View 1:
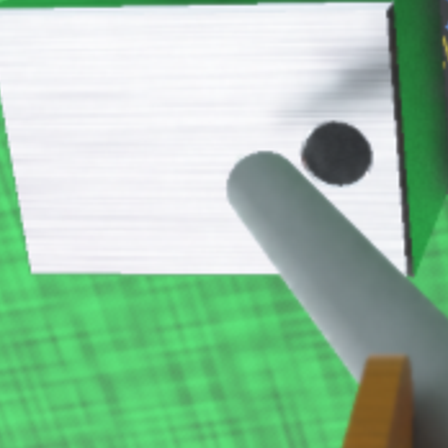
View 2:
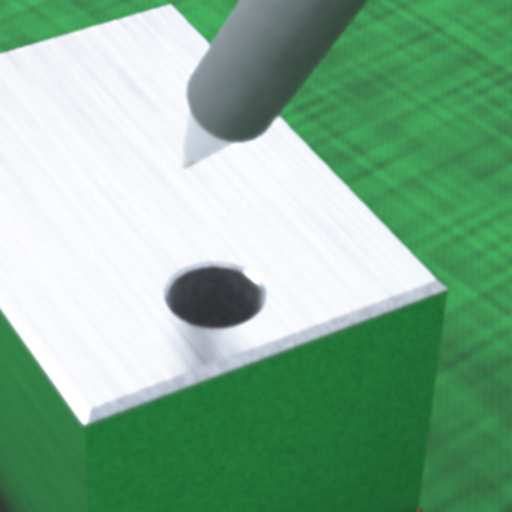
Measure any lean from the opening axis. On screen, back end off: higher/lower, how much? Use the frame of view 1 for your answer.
Higher, 6°
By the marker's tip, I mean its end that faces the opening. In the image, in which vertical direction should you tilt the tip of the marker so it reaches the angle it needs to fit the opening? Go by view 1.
Up
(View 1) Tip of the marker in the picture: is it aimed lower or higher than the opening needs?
lower
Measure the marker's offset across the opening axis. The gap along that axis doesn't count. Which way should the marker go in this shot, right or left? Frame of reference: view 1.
It should go right.
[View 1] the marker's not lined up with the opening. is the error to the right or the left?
to the left
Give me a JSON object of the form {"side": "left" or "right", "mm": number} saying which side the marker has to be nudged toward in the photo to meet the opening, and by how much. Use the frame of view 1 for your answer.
{"side": "right", "mm": 14.0}
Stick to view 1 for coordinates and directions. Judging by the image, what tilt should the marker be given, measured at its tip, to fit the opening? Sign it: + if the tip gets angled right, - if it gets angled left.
30°
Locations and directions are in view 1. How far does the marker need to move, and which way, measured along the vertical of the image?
2.5 mm toward the bottom
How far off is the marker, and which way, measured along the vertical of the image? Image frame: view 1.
2.5 mm toward the top
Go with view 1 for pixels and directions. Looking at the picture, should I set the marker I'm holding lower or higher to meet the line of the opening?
lower
